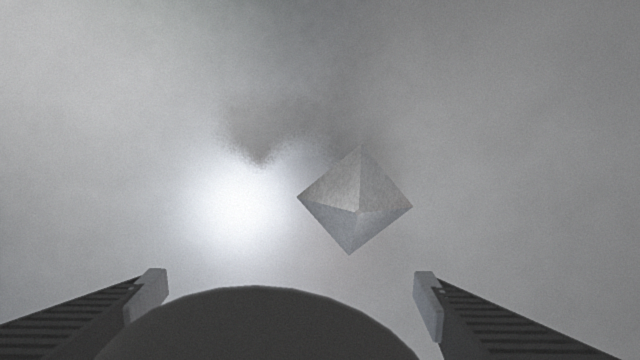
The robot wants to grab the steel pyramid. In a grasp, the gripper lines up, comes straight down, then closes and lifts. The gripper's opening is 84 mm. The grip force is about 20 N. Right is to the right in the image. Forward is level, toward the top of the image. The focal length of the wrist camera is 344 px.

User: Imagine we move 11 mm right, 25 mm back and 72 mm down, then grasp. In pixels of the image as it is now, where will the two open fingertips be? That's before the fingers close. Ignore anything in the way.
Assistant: [247, 254] and [396, 256]

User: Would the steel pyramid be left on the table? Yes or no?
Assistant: Yes

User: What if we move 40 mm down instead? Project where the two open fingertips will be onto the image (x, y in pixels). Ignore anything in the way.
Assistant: [206, 236] and [390, 237]

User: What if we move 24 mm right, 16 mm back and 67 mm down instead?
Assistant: [269, 243] and [423, 244]

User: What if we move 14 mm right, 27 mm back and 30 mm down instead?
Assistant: [234, 301] and [422, 303]
